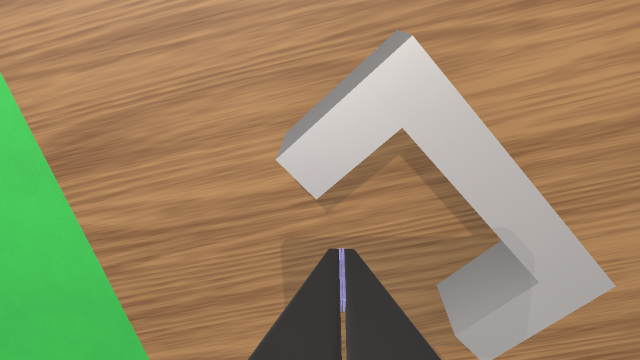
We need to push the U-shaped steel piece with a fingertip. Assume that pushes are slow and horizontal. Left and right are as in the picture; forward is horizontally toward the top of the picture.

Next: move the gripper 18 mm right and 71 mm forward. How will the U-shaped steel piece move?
It slides, and turns clockwise by about 30° (seen from above).
